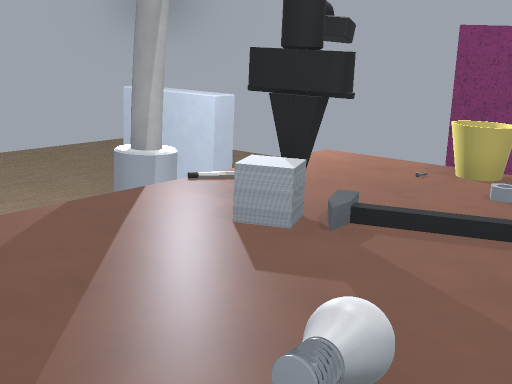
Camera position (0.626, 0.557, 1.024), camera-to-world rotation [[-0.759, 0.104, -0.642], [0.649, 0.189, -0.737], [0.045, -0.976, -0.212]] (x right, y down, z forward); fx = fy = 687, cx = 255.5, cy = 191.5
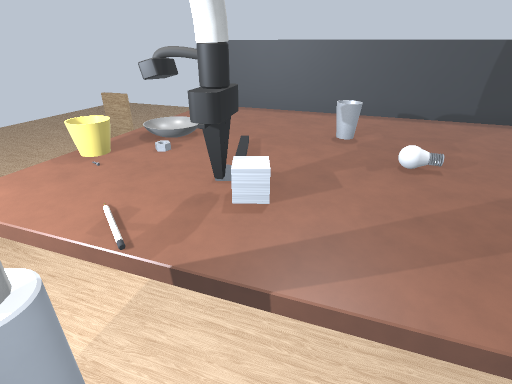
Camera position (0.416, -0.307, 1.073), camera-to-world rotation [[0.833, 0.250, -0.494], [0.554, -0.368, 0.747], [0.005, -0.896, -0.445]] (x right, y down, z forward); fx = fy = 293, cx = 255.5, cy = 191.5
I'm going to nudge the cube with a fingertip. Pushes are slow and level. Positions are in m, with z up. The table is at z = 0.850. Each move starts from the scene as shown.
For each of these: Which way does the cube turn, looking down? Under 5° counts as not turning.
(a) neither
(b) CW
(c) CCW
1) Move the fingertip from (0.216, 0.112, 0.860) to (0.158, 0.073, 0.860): c
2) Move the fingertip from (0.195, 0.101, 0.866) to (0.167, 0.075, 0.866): c
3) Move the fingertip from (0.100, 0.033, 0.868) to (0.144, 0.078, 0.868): b
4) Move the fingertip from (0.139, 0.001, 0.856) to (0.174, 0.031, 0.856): c
